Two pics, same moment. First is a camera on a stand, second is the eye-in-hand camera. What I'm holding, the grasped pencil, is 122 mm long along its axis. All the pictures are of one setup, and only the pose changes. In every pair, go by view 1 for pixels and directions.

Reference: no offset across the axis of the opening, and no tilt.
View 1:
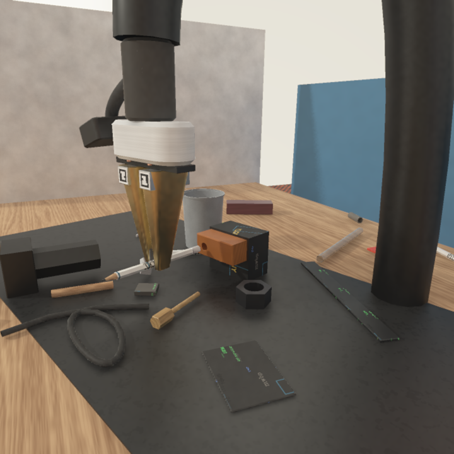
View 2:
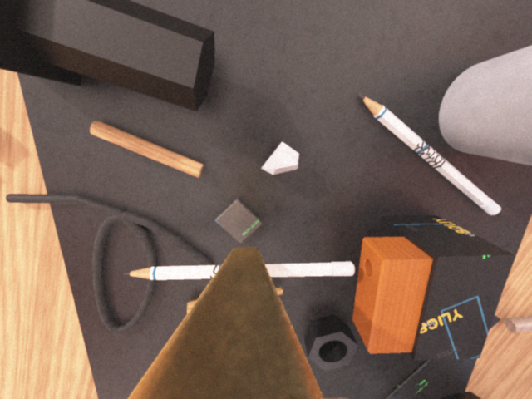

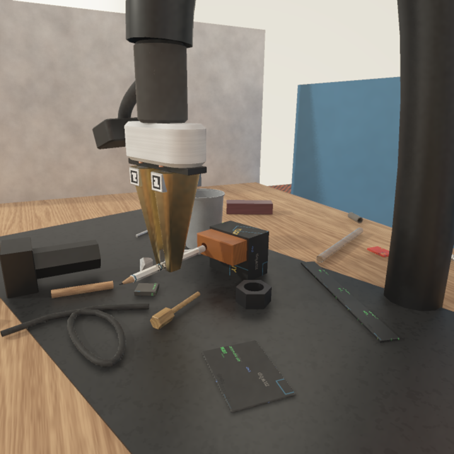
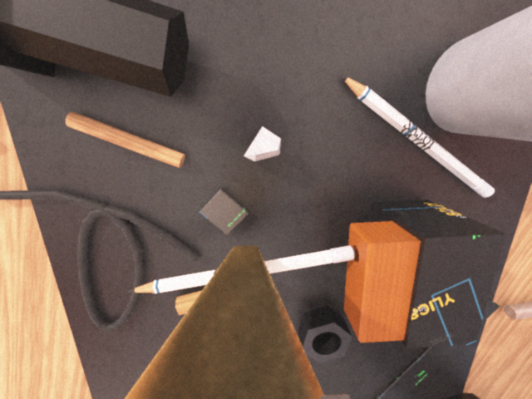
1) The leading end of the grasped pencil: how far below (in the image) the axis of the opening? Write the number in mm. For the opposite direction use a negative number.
1
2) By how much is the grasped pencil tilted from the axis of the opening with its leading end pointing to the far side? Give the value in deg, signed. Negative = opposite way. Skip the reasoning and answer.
7
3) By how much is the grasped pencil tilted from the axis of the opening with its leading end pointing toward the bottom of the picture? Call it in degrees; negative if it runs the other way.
-3
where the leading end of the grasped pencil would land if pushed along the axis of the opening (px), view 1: x=203, y=248
